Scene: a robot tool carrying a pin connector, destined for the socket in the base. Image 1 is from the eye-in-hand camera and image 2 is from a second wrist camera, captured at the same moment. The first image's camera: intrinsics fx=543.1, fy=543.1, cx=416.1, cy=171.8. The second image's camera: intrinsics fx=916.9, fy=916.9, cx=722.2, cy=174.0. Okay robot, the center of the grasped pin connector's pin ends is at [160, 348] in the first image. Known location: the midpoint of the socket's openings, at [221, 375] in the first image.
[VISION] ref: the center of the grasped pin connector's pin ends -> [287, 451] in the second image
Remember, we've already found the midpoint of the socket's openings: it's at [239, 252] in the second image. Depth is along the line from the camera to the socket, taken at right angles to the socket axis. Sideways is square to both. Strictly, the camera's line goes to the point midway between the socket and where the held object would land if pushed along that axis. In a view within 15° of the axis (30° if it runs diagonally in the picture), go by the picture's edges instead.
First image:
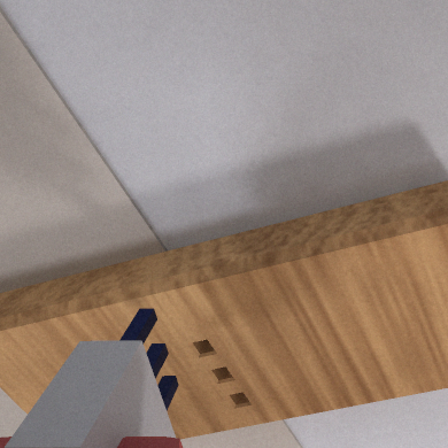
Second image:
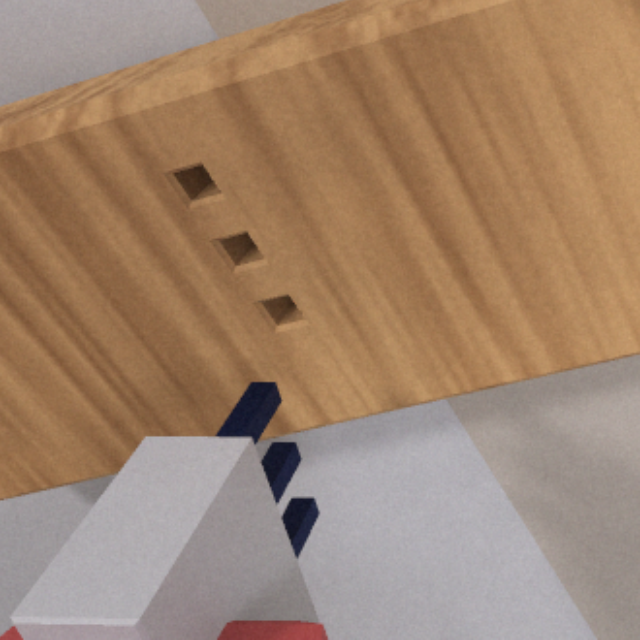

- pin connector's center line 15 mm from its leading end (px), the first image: [118, 426]
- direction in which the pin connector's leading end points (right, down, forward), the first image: [0.00, -0.49, 0.87]
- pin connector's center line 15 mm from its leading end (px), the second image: [212, 583]
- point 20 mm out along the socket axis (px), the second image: [123, 393]
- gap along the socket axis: 9.2 mm
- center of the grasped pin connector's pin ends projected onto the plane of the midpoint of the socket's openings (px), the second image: [322, 387]
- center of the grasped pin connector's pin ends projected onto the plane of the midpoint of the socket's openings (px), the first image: [180, 310]

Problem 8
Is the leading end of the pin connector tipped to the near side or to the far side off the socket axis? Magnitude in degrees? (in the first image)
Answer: far side, 1°

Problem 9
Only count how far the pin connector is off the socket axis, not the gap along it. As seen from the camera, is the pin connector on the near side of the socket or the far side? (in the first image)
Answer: near

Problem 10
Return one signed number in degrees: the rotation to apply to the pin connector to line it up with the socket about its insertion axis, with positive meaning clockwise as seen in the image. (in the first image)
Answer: -16

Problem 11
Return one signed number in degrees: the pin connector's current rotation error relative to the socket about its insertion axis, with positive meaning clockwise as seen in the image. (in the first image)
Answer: 16

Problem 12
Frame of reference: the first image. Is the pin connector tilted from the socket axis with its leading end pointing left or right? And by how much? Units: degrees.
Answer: 0°
